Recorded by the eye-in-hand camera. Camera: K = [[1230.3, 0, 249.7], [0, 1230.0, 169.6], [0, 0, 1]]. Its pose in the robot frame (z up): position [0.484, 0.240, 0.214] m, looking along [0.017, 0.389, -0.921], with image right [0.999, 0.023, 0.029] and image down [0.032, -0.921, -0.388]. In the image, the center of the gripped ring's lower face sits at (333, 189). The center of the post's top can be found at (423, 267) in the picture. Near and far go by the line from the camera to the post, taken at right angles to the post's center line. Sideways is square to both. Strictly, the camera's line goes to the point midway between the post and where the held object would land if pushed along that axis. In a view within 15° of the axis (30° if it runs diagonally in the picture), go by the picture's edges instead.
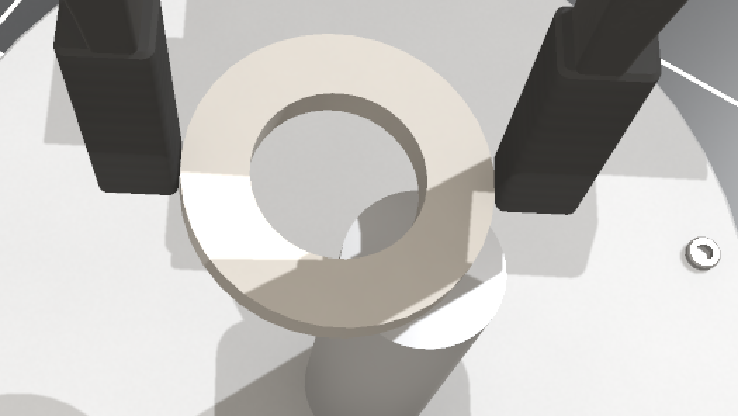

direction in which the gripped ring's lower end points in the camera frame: [-0.08, 0.38, 0.92]
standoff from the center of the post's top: 0.53 cm
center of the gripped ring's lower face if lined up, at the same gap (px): (431, 252)
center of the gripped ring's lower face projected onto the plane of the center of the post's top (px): (328, 206)
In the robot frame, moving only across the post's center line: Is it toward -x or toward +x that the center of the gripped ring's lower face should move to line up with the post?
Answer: +x
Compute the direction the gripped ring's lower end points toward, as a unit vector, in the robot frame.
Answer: [-0.05, 0.01, -1.00]
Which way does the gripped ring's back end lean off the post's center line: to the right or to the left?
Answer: right
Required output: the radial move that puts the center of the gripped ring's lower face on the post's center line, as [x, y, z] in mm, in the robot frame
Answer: [10.8, -7.2, 0.0]
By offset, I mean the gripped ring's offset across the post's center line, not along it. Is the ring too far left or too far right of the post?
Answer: left
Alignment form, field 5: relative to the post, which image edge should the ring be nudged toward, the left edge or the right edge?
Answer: Right edge
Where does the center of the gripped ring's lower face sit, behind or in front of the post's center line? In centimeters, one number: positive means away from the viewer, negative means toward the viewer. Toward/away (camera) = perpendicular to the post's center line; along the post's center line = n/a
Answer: +0.32
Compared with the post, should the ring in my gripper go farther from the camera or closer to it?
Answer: It should go closer to the camera.
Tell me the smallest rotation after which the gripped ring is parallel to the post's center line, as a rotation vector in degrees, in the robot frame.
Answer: [0, -3, 0]
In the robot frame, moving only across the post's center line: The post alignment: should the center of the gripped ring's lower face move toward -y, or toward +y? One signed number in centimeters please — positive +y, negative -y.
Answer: -0.72
